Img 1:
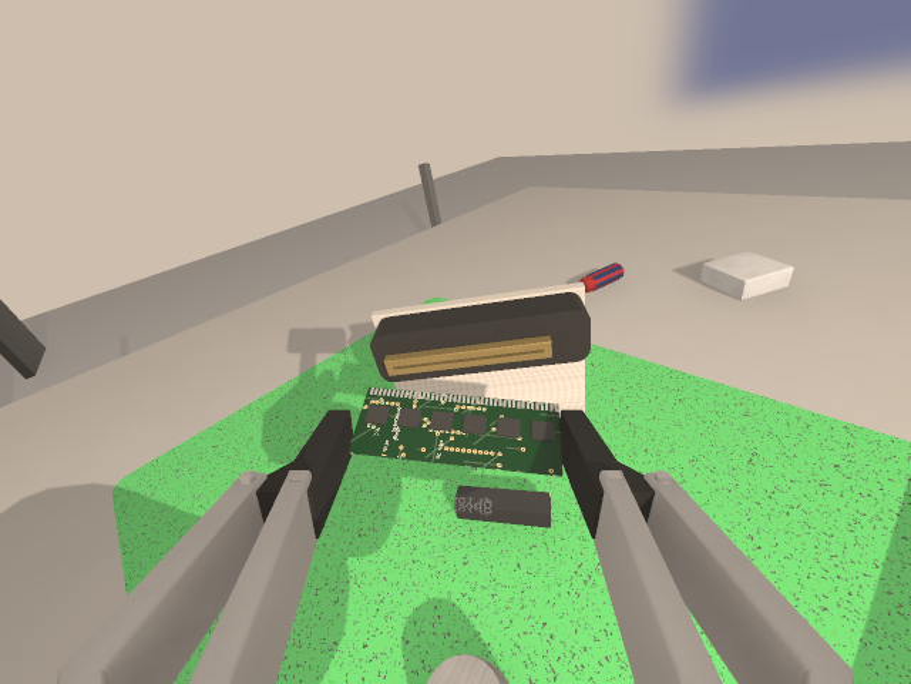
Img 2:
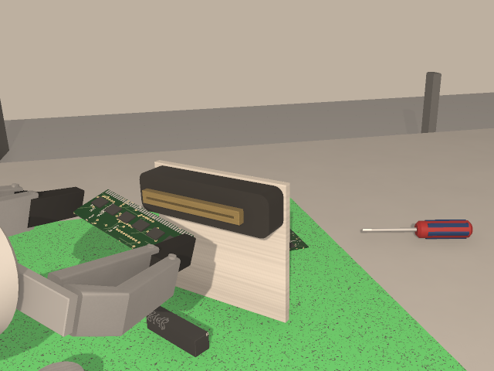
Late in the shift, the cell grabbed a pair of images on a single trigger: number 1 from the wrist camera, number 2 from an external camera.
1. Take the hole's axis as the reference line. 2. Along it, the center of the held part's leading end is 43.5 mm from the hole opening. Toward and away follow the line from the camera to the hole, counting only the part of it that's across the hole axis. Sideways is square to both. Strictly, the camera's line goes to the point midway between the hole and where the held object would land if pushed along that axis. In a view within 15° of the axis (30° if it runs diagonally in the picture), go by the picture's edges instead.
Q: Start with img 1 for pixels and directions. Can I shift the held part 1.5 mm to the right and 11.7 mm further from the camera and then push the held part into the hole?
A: Not yet. Swing the held part's back end 4° to the right and 15° nearer to the camera, pivoting on its leading end. Twist it 10° anticlockwise, as seen from its back end. Then make that move, and slide it straight in.
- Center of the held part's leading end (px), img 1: [461, 396]
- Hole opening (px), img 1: [466, 359]
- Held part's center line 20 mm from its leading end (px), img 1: [455, 436]
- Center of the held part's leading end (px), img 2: [148, 211]
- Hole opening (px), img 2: [187, 207]
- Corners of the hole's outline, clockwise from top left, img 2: [147, 196], [231, 215], [232, 218], [147, 199]
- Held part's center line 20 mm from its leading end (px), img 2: [126, 227]
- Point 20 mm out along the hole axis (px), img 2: [170, 215]
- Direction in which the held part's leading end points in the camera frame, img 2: [0.61, -0.49, 0.62]
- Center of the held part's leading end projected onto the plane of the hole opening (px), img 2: [187, 192]
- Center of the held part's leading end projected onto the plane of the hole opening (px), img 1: [464, 342]
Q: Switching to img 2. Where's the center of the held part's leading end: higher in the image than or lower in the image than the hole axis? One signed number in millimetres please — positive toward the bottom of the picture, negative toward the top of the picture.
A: -9.6
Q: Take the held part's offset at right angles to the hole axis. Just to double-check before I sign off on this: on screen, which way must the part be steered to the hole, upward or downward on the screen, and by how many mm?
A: Downward, 9.6 mm
